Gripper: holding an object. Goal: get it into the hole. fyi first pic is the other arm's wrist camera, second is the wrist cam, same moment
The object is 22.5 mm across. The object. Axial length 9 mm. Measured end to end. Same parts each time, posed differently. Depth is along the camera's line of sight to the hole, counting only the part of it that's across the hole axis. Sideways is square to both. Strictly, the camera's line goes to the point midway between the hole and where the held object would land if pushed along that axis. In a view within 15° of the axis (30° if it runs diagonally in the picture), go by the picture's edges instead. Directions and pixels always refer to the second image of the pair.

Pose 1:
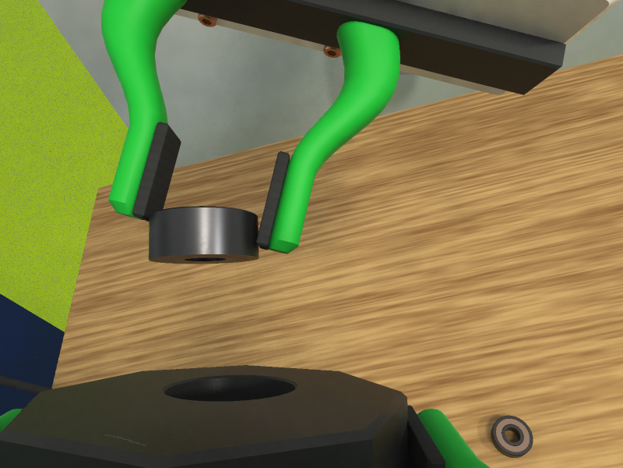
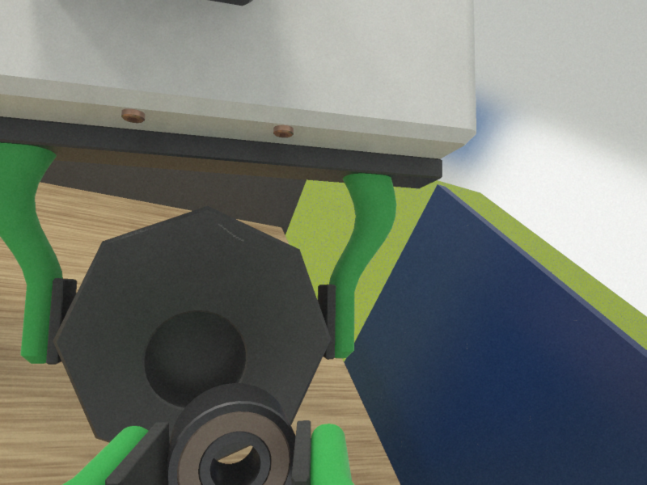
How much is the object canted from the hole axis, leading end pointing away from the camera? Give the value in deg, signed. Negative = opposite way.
0.6
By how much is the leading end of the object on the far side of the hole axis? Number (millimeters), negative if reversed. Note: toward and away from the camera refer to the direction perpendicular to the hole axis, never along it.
8.4
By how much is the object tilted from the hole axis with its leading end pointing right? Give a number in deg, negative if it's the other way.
-2.0

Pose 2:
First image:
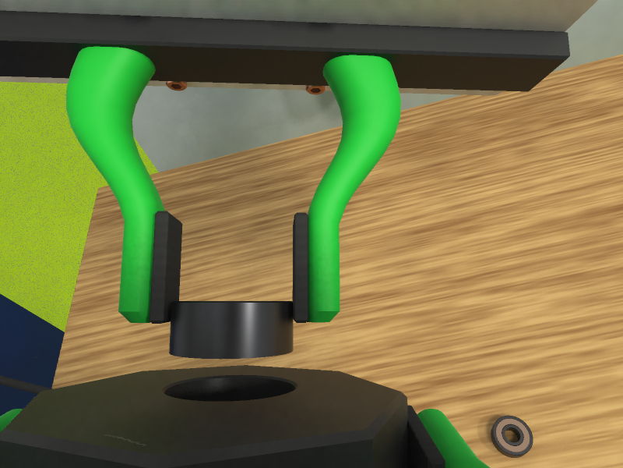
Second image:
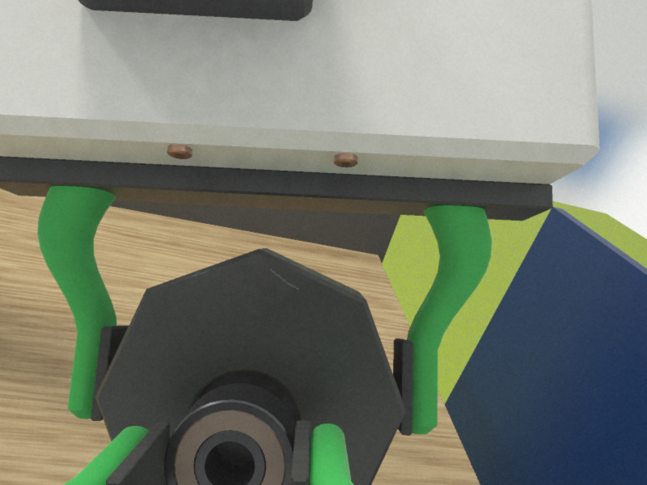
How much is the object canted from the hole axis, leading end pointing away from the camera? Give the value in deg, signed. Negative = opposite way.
0.0
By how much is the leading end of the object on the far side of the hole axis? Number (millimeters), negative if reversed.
0.0
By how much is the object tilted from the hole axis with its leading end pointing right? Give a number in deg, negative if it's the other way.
0.0

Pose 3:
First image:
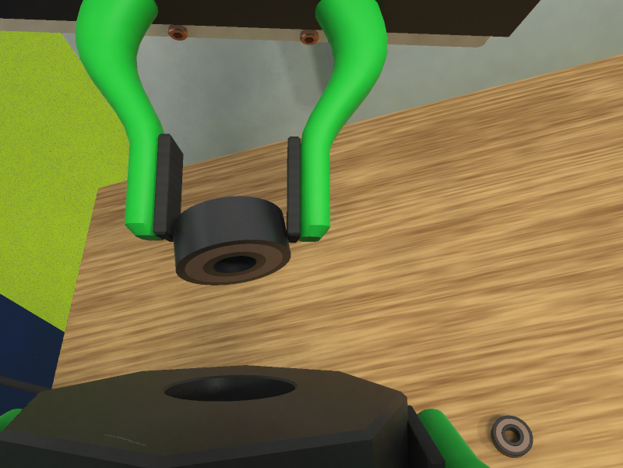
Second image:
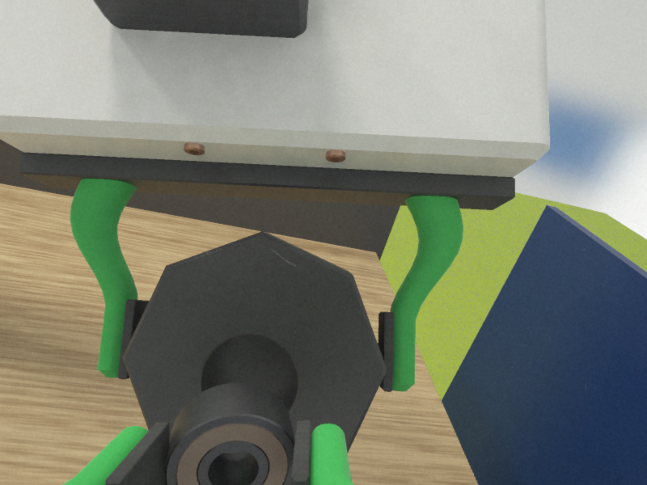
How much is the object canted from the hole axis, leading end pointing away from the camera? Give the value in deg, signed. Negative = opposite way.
-10.5
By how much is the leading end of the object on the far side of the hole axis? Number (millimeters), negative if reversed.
2.2
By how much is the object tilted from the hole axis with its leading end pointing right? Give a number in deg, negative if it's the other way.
-16.2
